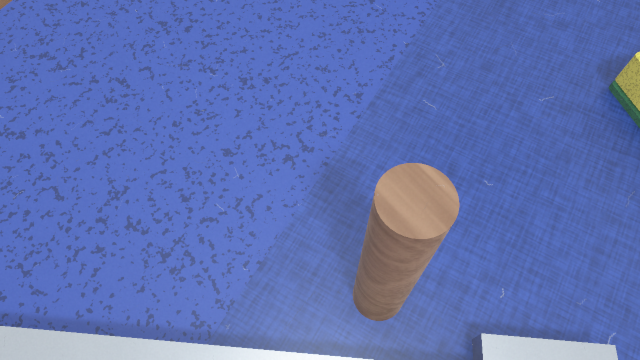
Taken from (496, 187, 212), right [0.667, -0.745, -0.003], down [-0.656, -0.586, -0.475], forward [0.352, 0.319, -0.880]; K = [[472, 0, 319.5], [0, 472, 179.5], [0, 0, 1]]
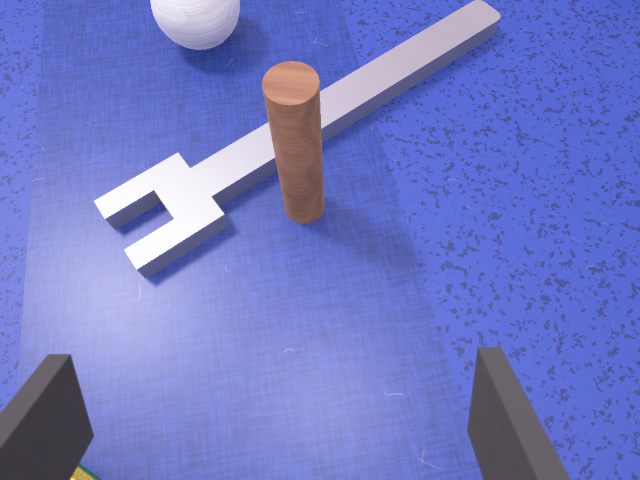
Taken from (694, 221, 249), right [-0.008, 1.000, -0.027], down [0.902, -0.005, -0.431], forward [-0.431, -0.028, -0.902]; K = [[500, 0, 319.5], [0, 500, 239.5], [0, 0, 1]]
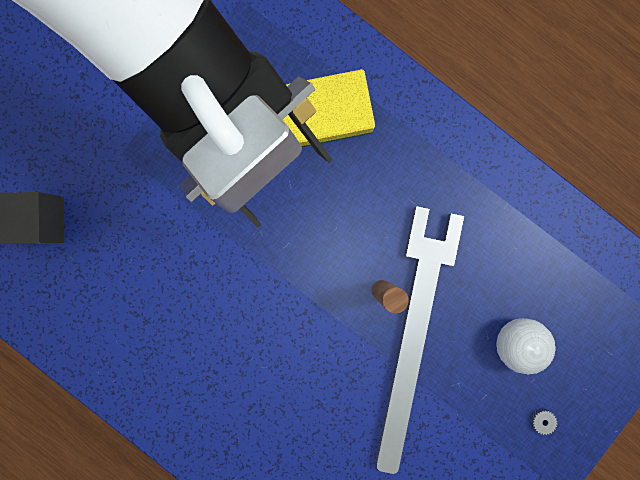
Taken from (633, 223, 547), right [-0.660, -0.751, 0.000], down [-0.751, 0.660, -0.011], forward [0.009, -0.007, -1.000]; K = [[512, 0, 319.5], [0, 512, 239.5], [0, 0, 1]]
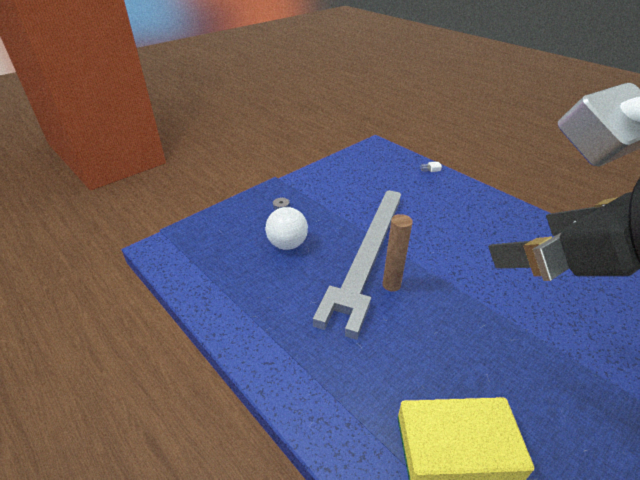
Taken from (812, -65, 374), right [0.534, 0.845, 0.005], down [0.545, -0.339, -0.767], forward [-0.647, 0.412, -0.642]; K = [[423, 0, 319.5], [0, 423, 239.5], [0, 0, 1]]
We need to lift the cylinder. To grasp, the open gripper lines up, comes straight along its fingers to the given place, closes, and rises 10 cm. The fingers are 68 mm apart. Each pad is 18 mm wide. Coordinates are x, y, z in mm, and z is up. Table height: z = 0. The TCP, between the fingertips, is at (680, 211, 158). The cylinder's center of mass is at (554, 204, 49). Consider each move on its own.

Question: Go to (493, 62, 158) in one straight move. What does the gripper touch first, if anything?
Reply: Nothing

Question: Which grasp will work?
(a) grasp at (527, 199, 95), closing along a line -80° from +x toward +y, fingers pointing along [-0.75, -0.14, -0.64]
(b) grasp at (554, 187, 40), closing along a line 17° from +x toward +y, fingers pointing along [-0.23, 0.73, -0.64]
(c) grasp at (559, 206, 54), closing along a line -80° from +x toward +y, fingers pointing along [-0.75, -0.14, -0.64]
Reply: (c)

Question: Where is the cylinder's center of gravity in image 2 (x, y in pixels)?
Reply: (298, 155)

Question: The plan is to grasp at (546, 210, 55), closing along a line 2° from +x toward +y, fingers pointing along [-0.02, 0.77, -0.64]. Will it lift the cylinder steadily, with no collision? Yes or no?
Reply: Yes

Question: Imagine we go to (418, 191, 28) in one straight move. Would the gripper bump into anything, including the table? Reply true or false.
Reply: true

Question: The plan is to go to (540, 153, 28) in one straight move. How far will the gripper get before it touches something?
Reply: About 157 mm
